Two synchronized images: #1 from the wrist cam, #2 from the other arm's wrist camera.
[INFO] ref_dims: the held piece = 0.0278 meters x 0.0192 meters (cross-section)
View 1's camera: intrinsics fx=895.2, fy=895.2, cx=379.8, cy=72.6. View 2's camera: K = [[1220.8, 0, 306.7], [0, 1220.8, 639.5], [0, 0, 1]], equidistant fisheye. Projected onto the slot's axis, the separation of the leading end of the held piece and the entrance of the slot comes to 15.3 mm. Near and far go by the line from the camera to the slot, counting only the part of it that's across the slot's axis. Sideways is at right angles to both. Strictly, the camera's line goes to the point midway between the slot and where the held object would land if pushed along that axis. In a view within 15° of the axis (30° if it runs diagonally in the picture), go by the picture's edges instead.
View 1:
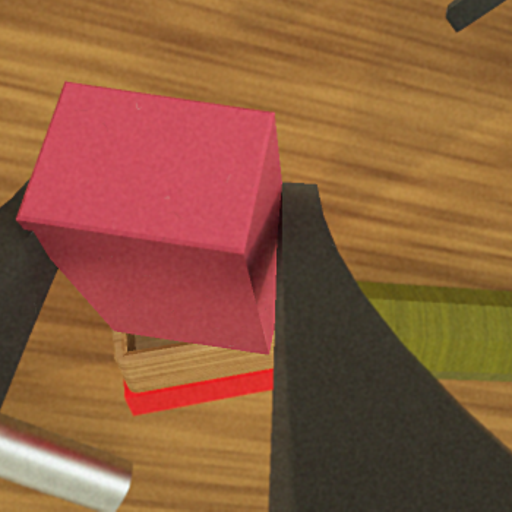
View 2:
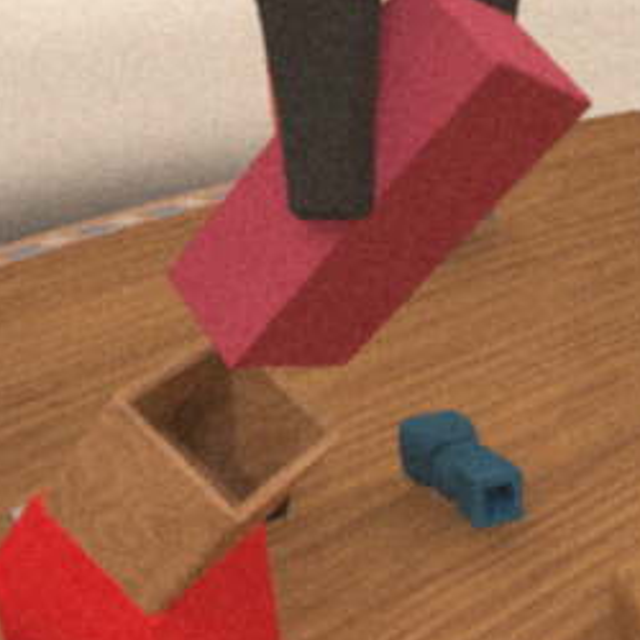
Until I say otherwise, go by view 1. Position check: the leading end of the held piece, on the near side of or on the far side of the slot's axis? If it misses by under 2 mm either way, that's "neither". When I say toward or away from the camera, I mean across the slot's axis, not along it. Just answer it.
near side

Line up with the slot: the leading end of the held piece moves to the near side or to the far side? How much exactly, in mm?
far side, 7 mm

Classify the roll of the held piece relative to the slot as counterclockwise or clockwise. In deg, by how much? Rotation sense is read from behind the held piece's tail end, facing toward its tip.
clockwise, 20°

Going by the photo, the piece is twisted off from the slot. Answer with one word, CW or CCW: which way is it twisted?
CW

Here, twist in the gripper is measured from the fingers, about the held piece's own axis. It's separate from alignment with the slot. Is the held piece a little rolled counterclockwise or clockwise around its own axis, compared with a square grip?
clockwise

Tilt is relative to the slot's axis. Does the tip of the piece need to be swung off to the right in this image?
No.
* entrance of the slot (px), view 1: (204, 278)
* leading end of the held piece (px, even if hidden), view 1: (204, 290)
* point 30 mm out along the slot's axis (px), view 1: (200, 226)
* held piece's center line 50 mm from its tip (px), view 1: (161, 189)
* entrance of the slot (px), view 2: (235, 415)
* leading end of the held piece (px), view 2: (256, 323)
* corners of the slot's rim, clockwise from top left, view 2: (131, 400), (235, 336), (329, 430), (236, 506)
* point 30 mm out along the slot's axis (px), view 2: (341, 292)
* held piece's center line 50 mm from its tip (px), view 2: (465, 84)
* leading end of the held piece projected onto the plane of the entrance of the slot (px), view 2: (207, 384)
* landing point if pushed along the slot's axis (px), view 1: (206, 313)
